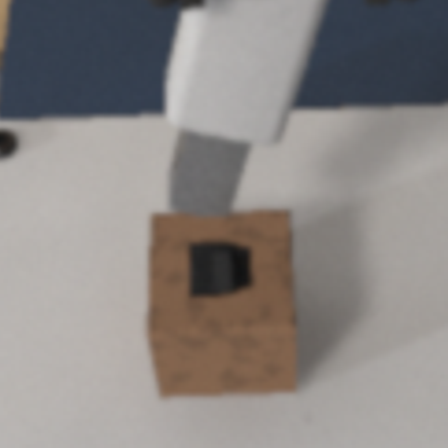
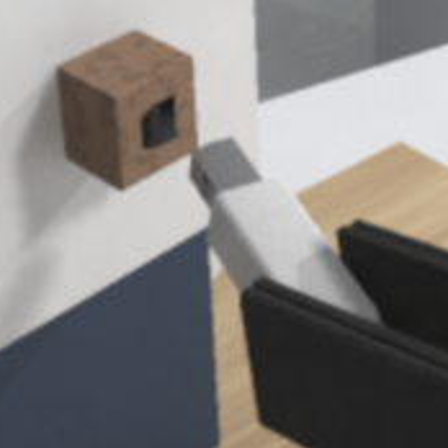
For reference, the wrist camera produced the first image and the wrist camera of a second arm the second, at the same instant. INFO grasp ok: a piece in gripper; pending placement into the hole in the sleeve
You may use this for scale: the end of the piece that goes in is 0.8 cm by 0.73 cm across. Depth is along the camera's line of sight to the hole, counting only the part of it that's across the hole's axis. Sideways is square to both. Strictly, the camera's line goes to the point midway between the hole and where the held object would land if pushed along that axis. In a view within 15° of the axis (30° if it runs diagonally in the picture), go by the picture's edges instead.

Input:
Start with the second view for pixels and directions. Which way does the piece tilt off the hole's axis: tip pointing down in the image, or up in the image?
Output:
up

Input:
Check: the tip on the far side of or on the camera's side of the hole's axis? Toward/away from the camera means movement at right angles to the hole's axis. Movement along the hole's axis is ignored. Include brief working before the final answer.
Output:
The second view: tip at (209, 158), hole at (158, 124)
The first view: tip at (198, 196), hole at (220, 268)
Let g be the gap along the axis, d the offset away from the second view's camera, and s the offset downward in the second view
s ≈ 0.9 mm
In the second view it looks 9.9 mm out along the axis: 0.76 g + 0.65 d = 9.9
In the first view it looks -1.7 mm across the axis (right is positive): -0.67 d + 0.75 s = -1.7
Solving: g = 10.0 mm, d = 3.5 mm
Final answer: far side

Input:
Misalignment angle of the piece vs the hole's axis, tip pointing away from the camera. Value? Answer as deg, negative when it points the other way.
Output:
3

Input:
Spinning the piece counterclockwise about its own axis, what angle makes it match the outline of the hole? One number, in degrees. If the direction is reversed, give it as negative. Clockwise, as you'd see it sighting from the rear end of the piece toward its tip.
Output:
1
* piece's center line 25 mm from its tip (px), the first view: (252, 5)
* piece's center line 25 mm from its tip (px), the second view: (283, 267)
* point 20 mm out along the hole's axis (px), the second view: (243, 170)
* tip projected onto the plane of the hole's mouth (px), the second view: (168, 136)
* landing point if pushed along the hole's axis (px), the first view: (204, 248)

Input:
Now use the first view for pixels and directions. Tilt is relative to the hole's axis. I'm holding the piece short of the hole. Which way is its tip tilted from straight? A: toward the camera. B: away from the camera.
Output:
A
